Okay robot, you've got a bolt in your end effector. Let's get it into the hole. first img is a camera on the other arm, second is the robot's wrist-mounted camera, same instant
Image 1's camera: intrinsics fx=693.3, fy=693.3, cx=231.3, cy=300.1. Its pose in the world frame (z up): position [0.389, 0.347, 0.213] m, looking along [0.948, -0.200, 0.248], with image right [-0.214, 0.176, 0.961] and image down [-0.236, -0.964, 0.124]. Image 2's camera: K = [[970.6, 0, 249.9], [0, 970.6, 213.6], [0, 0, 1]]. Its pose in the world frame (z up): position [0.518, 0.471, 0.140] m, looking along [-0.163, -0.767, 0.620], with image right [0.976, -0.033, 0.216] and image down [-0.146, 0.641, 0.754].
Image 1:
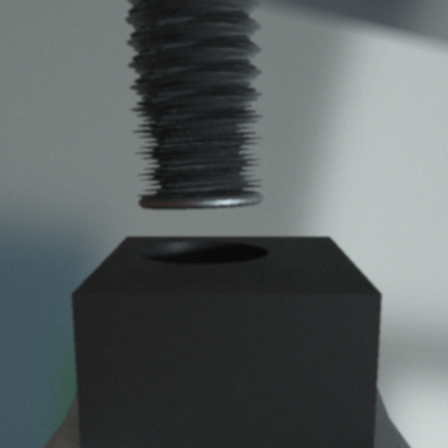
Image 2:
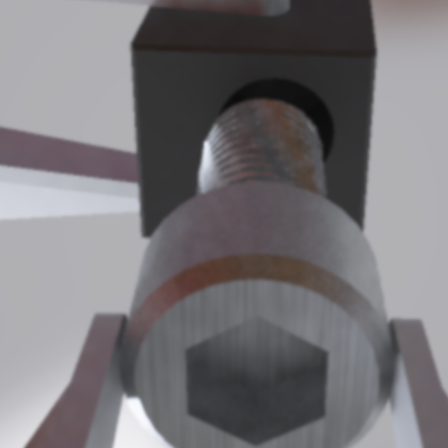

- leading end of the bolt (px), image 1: (201, 205)
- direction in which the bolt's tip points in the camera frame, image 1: [0.04, 0.98, 0.19]
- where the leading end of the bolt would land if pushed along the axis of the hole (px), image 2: (265, 132)
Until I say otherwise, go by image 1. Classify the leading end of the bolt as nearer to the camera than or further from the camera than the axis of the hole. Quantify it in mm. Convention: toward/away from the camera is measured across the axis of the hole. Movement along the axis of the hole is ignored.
1.8 mm nearer
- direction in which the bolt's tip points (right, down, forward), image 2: [0.02, -0.46, 0.89]
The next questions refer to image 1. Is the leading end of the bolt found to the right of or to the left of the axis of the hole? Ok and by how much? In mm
0.2 mm left
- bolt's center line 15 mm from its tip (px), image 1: (196, 104)
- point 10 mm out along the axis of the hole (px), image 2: (272, 158)
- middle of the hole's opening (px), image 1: (203, 251)
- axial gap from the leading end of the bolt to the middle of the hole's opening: 7.5 mm
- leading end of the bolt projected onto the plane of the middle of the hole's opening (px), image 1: (202, 253)
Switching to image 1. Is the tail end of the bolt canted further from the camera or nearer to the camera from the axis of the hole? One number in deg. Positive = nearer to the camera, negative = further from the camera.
-3
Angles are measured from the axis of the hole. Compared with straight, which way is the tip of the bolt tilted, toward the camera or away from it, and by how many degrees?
Toward the camera, 3°
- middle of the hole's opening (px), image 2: (275, 133)
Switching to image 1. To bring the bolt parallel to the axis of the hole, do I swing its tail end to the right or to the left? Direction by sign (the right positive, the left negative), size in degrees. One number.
2
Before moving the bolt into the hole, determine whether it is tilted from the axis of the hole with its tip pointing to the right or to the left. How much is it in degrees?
2° right
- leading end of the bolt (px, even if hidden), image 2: (262, 151)
